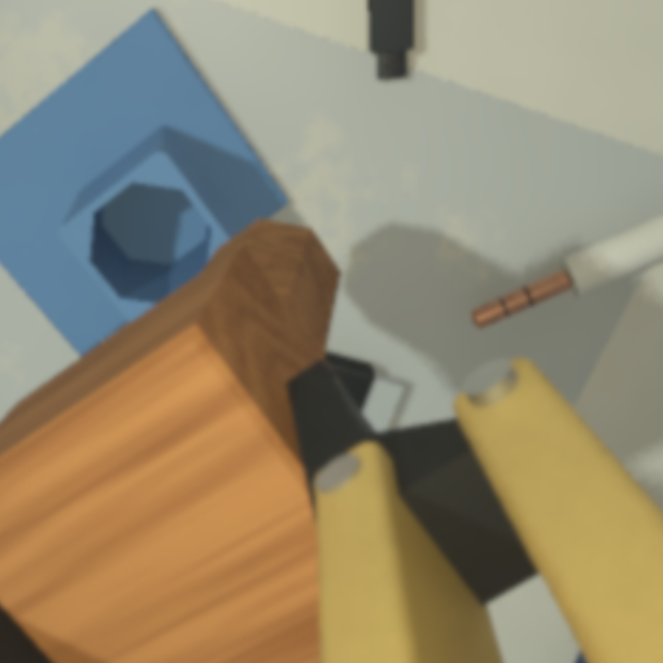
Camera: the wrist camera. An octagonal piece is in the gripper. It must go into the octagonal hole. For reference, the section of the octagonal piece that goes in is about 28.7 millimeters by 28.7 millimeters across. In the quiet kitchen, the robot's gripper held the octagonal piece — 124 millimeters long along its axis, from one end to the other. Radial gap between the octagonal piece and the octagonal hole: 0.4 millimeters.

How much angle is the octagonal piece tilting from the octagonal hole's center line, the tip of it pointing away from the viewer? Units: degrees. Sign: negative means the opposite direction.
1
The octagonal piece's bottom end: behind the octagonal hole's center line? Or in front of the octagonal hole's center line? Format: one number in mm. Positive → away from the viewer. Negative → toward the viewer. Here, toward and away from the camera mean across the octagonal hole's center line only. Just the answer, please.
4
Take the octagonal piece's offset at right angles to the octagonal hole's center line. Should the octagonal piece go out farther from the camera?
No
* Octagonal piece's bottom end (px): [274, 285]
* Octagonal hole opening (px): [150, 245]
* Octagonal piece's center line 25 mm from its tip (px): [261, 318]
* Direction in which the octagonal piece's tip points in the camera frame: [0.16, -0.45, 0.88]
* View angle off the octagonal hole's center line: 15°
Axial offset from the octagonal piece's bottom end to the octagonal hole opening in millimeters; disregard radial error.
Can't tell exactly at this size: roughly 18 to 45 mm. A closer look would help.
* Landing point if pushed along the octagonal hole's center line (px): [268, 256]
